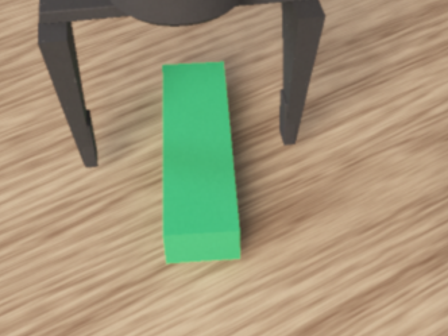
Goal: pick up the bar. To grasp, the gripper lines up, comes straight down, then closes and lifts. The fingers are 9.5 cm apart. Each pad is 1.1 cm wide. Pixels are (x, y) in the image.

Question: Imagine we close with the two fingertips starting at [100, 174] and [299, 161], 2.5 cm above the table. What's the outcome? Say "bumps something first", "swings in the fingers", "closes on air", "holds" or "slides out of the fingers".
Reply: closes on air
